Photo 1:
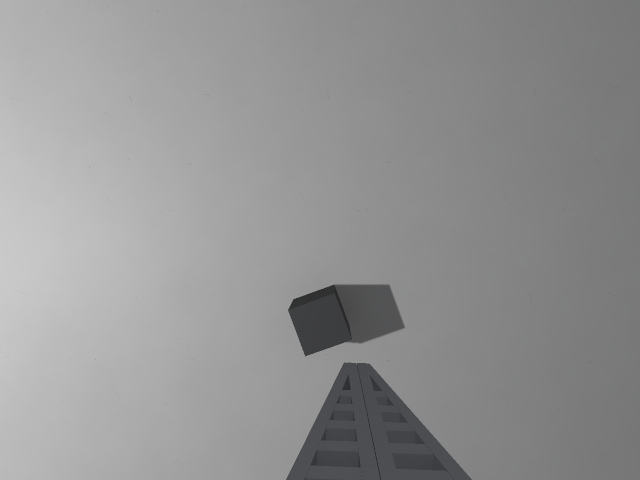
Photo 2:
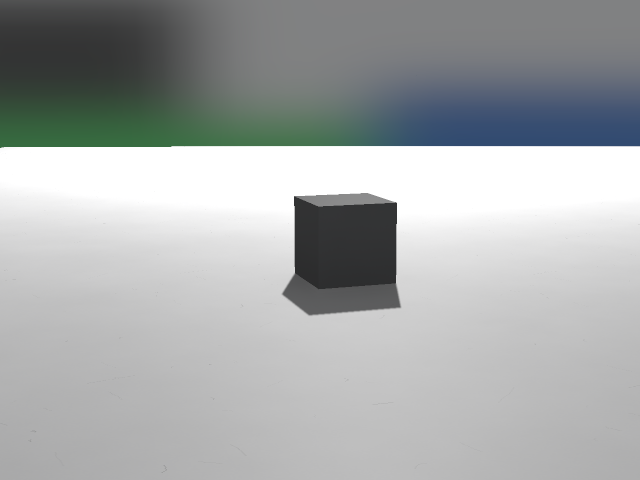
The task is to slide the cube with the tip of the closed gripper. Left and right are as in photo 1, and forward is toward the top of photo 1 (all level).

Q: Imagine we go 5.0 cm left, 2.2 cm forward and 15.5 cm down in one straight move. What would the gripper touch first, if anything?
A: Nothing
